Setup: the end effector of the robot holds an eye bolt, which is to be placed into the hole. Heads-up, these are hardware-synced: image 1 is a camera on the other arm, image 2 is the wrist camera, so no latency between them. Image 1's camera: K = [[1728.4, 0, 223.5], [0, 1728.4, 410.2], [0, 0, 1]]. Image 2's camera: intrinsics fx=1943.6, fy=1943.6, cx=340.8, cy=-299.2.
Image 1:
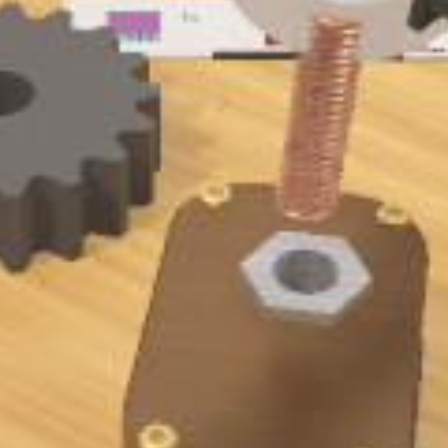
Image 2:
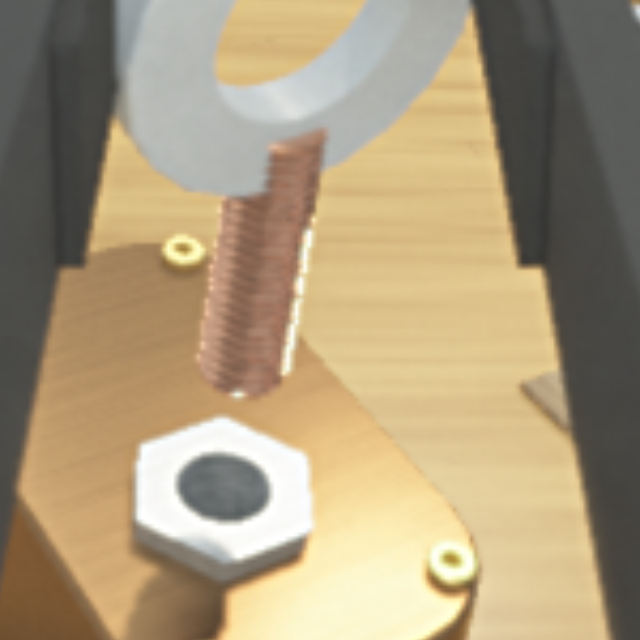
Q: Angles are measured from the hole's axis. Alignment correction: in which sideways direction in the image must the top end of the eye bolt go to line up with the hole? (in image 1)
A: Left
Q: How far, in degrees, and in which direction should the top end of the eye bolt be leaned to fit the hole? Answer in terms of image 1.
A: 4° to the left
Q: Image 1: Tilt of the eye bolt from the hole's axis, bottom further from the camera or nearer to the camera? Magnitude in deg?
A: 5° nearer
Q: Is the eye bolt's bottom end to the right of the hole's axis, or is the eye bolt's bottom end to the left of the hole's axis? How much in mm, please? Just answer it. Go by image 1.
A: 0.9 mm left
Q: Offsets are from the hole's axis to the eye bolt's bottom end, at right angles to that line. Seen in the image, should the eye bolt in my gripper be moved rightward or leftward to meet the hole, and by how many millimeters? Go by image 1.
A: Rightward, 0.9 mm
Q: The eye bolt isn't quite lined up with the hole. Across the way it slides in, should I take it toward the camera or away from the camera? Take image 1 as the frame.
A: away
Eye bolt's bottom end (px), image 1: (305, 204)
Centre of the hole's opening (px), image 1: (306, 271)
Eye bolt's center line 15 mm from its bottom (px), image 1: (322, 102)
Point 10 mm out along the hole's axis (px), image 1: (311, 212)
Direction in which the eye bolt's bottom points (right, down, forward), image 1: [-0.11, 0.74, 0.66]
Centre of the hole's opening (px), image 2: (224, 487)
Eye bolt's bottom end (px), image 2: (242, 367)
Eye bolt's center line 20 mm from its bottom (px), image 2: (270, 191)
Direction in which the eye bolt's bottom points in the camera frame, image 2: [-0.14, 0.89, 0.44]
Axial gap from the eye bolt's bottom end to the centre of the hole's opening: 12.1 mm
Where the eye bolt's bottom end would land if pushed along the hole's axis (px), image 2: (225, 476)
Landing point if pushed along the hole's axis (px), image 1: (299, 275)
